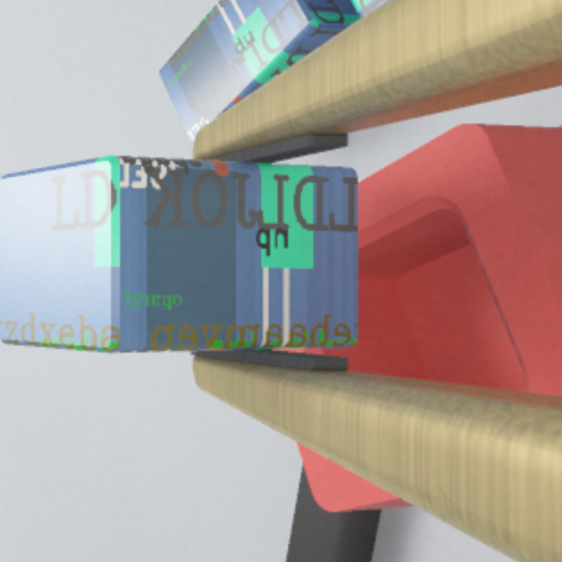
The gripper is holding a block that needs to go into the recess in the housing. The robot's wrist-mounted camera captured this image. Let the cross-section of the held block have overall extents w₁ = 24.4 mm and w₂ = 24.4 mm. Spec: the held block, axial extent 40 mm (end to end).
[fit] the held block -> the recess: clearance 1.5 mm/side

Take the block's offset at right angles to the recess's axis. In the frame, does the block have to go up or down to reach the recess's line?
It has to go down in the frame.
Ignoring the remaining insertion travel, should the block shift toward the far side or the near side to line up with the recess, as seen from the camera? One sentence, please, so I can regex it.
It should shift toward the near side.
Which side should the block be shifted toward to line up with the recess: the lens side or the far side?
the lens side
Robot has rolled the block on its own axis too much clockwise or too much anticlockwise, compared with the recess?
clockwise
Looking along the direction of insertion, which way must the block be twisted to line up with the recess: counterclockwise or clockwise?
counterclockwise
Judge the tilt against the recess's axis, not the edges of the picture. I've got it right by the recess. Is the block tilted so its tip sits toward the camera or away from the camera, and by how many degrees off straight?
Tip away from the camera, 5°
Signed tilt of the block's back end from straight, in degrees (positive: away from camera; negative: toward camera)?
-5°
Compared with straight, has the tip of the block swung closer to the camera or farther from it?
farther
